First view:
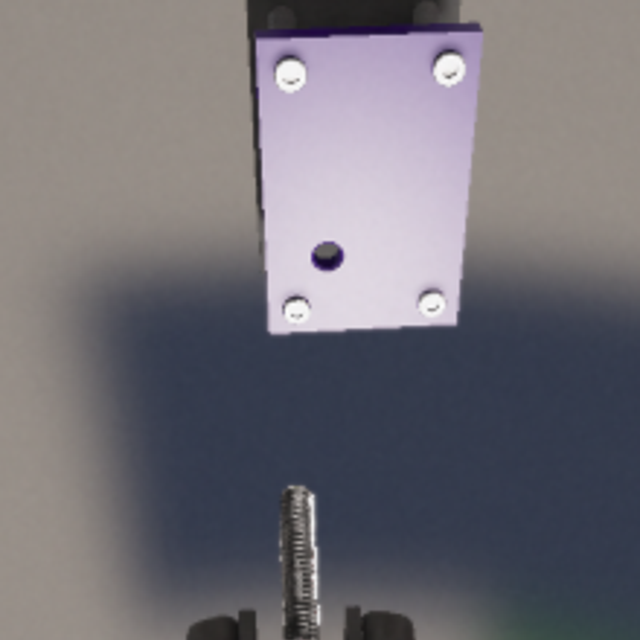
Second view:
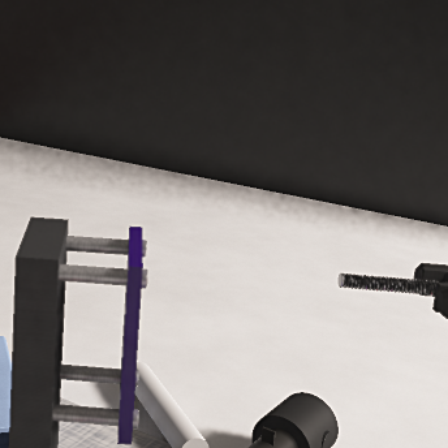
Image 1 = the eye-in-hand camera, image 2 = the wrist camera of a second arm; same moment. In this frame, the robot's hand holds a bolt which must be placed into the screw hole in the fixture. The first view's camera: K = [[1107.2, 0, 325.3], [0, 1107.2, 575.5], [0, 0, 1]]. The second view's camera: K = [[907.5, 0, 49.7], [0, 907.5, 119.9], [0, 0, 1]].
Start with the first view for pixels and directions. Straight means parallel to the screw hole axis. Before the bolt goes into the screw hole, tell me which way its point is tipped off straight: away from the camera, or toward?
Away

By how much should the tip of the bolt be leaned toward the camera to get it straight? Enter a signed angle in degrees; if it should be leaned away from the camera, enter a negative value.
2°

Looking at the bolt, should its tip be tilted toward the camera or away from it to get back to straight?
toward

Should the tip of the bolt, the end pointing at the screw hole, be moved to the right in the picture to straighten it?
No

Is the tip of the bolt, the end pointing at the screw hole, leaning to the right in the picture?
Yes

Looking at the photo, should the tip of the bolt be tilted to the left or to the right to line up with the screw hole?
To the left.

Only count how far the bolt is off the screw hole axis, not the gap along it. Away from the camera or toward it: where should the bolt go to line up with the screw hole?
Toward it

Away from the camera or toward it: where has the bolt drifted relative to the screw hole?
Away from it

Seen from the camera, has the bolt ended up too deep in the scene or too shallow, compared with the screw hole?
Too deep

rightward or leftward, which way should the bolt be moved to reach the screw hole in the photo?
rightward
